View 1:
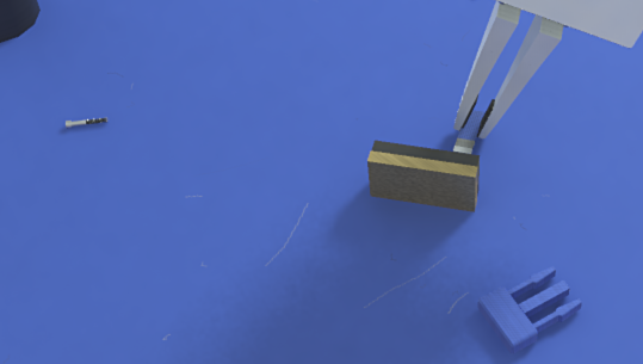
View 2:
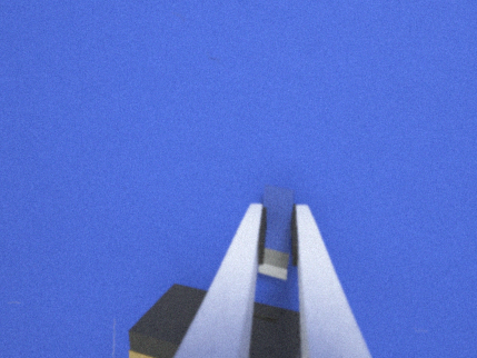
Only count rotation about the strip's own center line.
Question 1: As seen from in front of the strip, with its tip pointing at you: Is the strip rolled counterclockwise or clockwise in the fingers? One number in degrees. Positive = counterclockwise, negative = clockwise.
19
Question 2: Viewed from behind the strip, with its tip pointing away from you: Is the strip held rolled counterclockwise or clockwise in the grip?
clockwise
